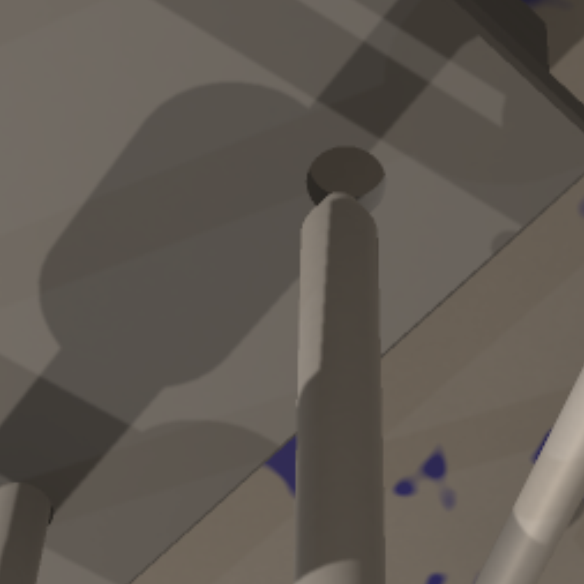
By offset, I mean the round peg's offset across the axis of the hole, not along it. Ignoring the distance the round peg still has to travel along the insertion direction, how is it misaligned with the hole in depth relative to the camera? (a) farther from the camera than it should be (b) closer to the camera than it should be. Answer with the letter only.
b
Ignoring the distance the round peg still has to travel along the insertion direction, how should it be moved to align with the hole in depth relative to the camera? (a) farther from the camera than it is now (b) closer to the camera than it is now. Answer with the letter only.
a
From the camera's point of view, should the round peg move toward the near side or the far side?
Toward the far side.
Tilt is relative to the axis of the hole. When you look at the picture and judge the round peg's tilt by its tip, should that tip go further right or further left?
The tip should go further right.
